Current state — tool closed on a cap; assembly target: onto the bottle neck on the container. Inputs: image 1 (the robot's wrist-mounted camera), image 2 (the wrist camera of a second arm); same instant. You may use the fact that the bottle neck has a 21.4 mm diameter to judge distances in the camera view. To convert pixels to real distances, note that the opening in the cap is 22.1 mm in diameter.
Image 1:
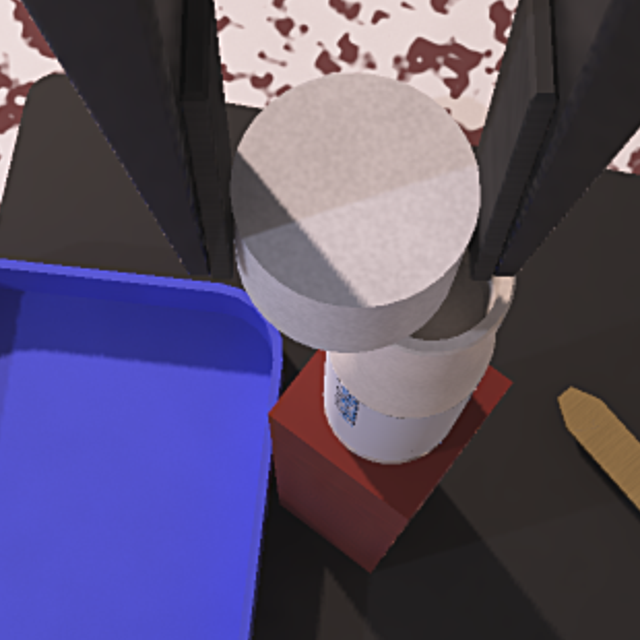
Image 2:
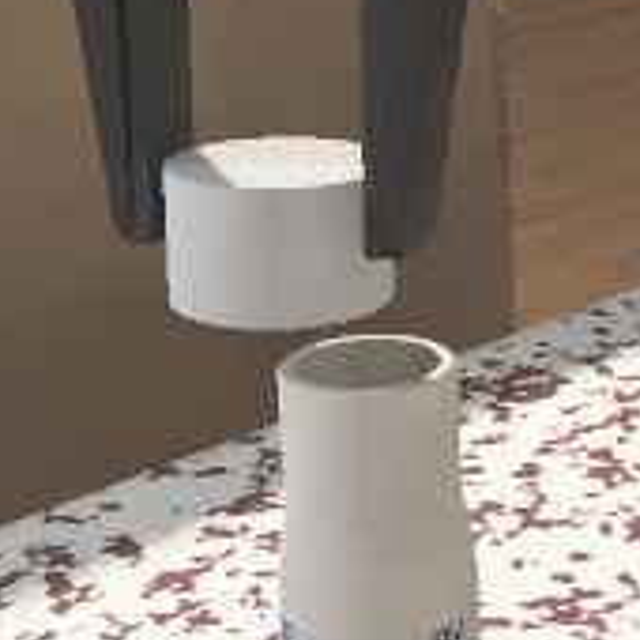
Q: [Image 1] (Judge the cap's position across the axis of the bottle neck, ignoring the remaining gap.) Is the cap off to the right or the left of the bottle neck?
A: It's off to the left.

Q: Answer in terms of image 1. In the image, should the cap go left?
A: No

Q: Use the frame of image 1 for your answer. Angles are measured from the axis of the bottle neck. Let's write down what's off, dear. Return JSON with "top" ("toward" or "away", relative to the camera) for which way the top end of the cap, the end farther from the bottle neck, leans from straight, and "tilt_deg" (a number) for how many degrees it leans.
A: {"top": "away", "tilt_deg": 2}

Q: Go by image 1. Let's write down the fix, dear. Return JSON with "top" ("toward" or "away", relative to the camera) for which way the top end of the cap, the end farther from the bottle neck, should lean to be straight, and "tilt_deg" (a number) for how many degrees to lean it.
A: {"top": "toward", "tilt_deg": 2}

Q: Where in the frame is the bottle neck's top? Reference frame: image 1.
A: (431, 272)

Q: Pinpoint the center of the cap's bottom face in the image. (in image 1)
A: (346, 246)

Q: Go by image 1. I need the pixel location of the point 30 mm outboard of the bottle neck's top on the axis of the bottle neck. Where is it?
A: (462, 175)

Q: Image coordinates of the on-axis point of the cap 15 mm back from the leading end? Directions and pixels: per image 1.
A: (354, 194)

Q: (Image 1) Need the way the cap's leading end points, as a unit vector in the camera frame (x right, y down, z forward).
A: [-0.01, 0.19, 0.98]

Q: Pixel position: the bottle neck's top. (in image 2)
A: (367, 363)

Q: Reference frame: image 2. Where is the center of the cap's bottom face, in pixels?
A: (282, 296)

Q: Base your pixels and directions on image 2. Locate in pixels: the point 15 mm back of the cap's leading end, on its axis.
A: (278, 174)

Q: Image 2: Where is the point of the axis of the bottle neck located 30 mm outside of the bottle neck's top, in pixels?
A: (354, 117)

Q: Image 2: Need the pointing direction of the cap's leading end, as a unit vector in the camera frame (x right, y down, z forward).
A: [-0.01, 0.97, 0.25]

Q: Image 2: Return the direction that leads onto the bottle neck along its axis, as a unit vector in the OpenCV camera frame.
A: [0.02, 0.96, 0.28]

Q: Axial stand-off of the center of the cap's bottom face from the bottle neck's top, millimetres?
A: 7.4 mm

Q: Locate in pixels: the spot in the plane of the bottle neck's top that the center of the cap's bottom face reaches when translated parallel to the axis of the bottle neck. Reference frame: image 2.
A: (285, 354)

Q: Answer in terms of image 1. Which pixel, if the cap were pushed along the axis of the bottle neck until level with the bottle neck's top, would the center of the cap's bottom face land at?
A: (344, 267)

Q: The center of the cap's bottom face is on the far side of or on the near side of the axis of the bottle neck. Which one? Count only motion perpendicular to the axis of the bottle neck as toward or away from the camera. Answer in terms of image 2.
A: far side
